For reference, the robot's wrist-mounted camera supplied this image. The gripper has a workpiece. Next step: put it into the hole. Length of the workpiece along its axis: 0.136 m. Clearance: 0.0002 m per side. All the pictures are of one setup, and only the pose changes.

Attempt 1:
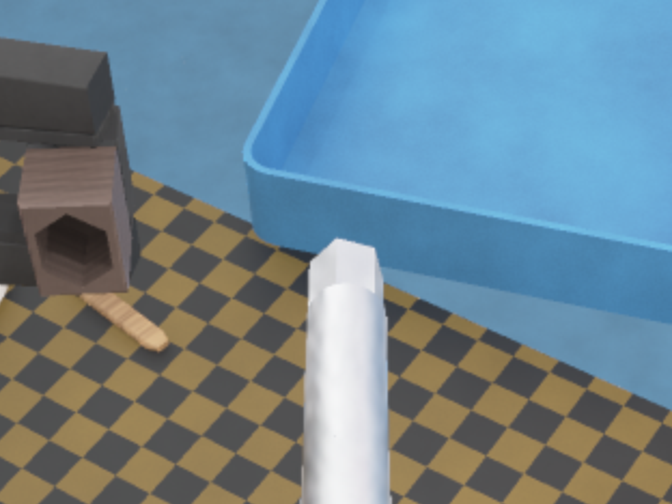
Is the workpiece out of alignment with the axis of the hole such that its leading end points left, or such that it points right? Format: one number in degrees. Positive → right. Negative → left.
+4

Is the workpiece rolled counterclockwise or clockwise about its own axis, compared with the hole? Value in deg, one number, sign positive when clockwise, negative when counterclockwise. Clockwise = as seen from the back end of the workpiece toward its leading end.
-14
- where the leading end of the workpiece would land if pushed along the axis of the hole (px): (346, 264)

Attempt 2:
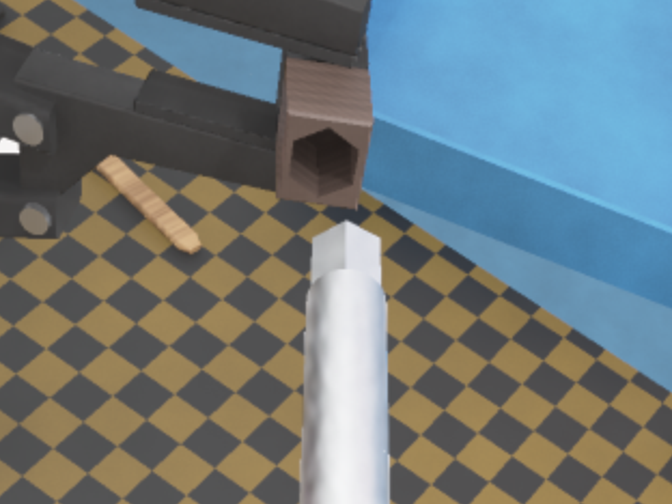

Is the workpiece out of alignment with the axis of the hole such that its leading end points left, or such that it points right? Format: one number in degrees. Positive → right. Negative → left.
+2

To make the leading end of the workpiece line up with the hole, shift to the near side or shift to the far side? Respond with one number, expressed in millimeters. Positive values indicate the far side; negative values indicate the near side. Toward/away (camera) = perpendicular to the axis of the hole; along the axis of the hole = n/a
-0.5

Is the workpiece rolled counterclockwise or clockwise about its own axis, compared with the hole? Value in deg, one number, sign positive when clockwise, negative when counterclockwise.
-10
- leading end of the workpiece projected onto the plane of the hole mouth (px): (341, 166)

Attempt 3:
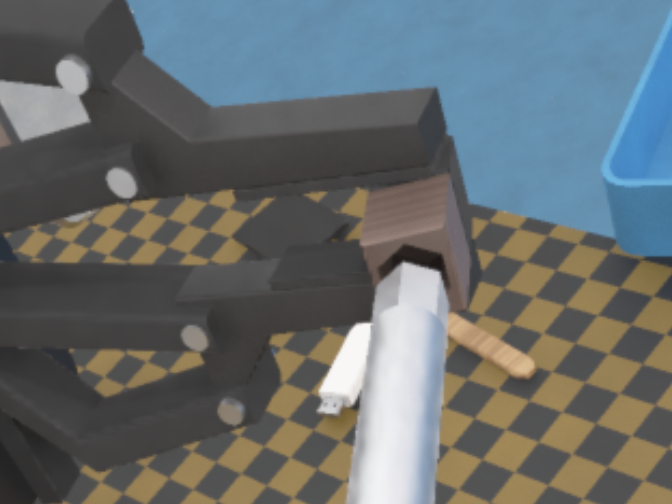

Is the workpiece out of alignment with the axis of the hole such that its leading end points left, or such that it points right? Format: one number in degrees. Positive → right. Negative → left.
0

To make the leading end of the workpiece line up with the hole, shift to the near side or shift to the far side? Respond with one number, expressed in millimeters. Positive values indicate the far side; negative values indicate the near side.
+0.1

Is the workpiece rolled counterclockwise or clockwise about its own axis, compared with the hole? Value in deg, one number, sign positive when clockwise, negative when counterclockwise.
0
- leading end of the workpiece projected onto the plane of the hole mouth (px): (414, 277)
